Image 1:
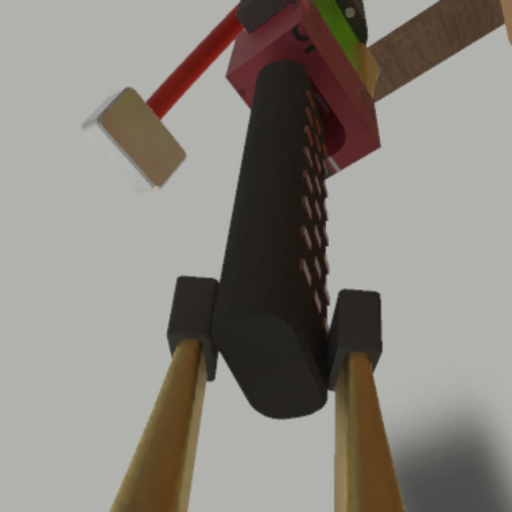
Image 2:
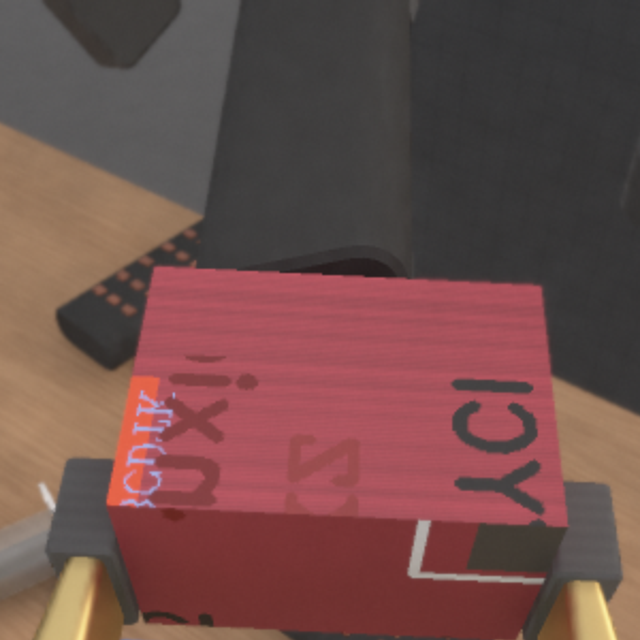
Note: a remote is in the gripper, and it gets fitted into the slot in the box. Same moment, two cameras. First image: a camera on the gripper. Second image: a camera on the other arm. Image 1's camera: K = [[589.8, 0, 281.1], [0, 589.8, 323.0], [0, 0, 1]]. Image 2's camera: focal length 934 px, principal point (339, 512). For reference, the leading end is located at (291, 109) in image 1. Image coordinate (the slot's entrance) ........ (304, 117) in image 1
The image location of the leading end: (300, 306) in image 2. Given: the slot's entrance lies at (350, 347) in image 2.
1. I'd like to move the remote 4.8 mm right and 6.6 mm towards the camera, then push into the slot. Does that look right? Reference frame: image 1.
No. That move goes the wrong way. Roll the remote 18° counterclockwise, as seen from its back end. Move the remote 4.8 mm right and 6.6 mm away from the camera. Then push it straight in.

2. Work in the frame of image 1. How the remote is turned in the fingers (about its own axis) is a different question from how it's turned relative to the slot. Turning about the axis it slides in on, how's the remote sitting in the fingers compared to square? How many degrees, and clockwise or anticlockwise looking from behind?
22 degrees anticlockwise
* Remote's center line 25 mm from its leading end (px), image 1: (288, 144)
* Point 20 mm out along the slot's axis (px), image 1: (303, 144)
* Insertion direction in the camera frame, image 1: [0.05, -0.71, 0.71]
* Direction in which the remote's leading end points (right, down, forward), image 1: [0.05, -0.71, 0.71]
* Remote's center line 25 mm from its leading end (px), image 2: (308, 201)
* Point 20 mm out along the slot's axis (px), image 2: (353, 256)
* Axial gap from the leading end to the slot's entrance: 8.2 mm
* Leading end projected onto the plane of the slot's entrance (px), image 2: (296, 345)
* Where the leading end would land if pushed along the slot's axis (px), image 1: (292, 99)

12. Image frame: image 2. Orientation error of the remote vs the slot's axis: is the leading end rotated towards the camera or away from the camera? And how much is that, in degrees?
0°
